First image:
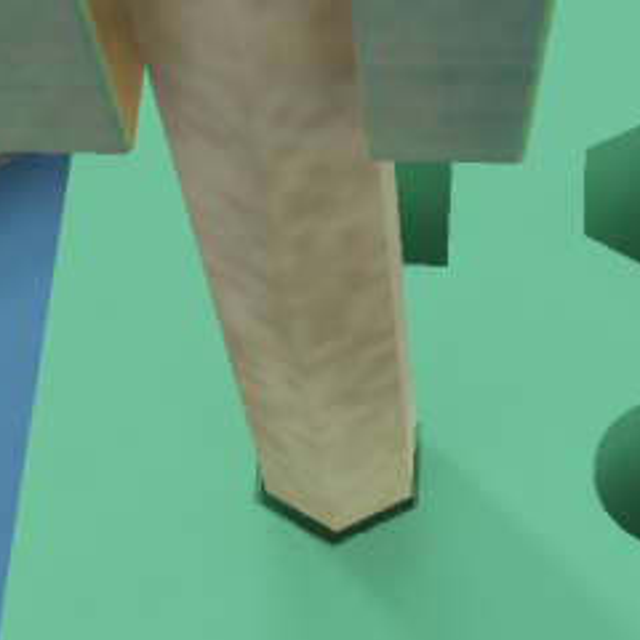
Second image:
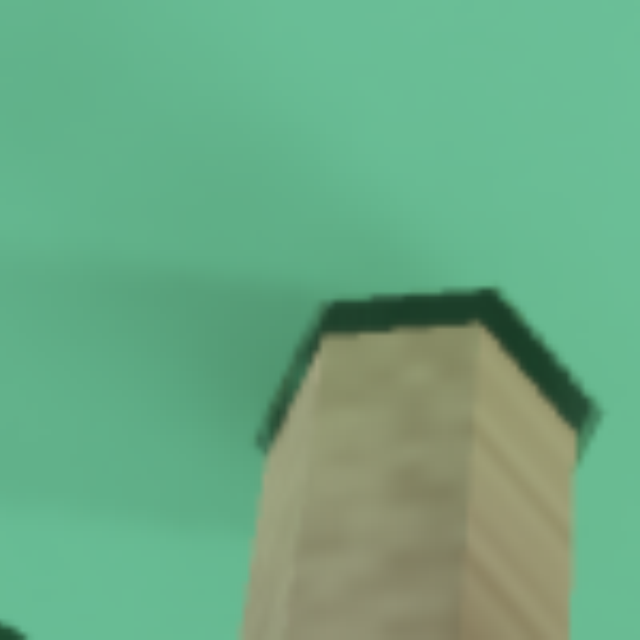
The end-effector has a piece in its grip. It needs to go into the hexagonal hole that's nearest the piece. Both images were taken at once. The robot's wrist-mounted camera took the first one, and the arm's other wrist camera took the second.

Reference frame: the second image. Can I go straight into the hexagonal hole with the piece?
Yes. It's lined up and straight, so slide it straight in.
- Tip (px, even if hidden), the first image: (342, 462)
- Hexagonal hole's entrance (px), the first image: (338, 463)
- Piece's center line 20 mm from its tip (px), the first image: (307, 266)
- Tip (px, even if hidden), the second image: (421, 434)
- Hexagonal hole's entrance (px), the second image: (428, 426)
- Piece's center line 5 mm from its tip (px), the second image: (412, 536)
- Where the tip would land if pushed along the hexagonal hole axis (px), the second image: (421, 431)
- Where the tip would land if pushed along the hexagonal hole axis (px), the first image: (343, 463)
